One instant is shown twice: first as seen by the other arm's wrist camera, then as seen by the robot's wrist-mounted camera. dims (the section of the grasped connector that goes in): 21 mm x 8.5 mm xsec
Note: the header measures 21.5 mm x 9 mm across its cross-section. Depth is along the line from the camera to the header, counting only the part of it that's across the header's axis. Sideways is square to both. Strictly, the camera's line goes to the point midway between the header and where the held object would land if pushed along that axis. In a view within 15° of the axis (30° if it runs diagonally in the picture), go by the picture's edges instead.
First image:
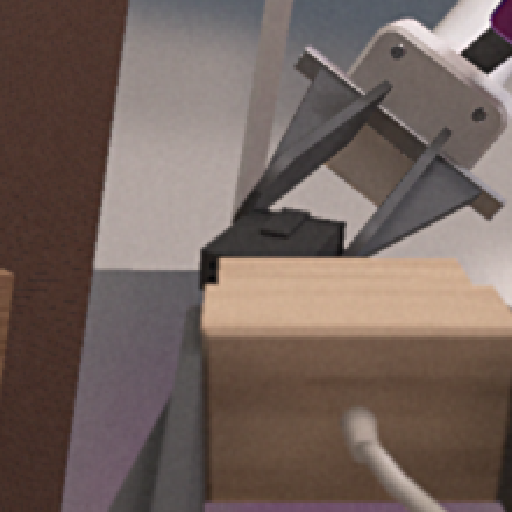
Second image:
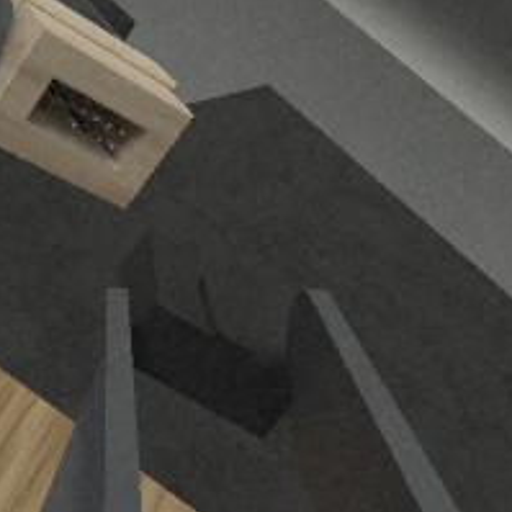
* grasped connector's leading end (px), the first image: (248, 279)
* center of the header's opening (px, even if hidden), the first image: (334, 325)
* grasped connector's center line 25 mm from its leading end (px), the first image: (289, 239)
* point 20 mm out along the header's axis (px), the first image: (322, 274)
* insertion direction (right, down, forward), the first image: [0.00, 0.36, -0.93]
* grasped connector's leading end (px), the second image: (190, 278)
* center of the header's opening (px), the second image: (87, 125)
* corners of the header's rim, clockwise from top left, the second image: (53, 77), (147, 130), (119, 170), (24, 120)
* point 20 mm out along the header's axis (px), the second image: (125, 178)
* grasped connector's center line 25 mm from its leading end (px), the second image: (207, 355)
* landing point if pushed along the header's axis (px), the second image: (122, 181)
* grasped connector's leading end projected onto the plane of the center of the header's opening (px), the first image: (250, 361)
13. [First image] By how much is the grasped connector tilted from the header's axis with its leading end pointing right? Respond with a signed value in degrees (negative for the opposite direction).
-21
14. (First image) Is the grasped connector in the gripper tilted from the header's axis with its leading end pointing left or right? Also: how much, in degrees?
left, 21°
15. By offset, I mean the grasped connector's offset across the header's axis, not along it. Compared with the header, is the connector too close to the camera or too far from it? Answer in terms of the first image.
Too far
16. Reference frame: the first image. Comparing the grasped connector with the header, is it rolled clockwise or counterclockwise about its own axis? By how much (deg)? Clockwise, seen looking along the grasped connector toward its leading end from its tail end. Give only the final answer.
counterclockwise, 2°
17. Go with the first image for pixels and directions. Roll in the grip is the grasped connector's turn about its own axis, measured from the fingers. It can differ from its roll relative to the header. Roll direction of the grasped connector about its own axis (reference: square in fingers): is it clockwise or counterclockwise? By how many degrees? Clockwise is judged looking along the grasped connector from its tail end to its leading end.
clockwise, 32°
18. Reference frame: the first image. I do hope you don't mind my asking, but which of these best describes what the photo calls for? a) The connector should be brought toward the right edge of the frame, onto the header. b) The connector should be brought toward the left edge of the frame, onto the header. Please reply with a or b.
a
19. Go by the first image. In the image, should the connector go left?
No
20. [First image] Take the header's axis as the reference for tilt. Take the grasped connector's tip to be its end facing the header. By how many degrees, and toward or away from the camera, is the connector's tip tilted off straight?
4 degrees, toward the camera.
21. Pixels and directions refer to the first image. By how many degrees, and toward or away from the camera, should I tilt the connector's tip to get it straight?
4 degrees, away from the camera.
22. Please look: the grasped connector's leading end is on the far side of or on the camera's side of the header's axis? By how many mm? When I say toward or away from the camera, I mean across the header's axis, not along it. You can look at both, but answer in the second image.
far side, 14.2 mm
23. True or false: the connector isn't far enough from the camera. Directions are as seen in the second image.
False
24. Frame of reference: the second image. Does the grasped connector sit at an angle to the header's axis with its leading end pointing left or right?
right
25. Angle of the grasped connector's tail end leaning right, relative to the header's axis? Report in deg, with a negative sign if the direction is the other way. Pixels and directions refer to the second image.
-9
